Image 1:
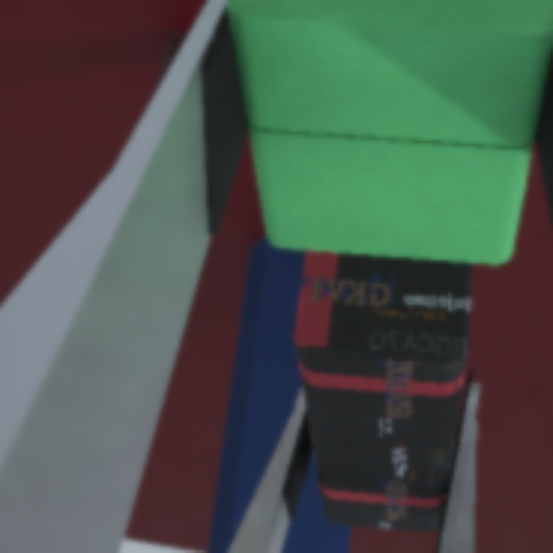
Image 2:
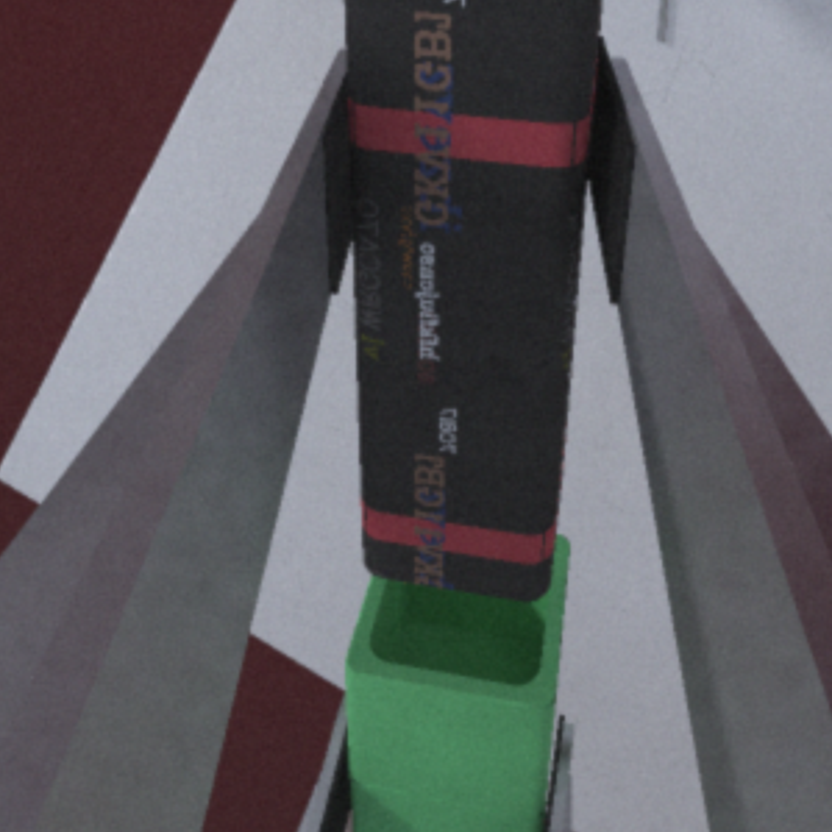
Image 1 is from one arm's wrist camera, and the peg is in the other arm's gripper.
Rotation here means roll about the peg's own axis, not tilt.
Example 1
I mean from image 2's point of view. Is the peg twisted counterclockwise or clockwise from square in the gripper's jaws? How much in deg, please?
Clockwise, 8°
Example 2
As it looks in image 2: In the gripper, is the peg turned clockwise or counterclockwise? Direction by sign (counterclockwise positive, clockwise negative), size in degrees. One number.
-8
